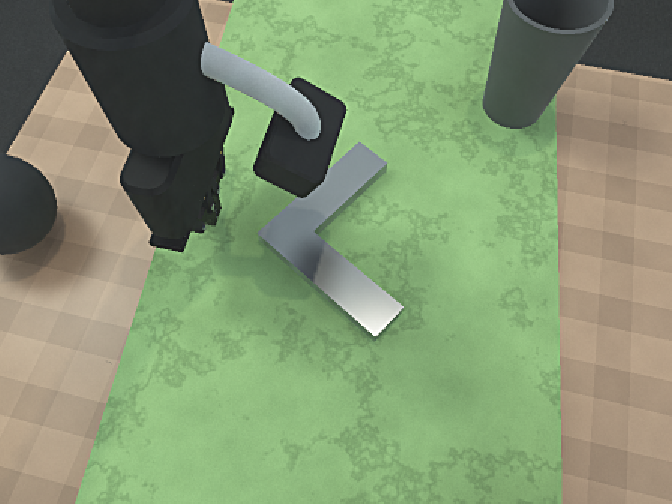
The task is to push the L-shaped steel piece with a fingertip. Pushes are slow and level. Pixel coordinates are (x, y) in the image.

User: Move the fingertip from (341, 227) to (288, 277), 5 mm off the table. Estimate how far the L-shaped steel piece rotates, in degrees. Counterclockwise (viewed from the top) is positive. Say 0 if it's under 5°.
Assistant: 0
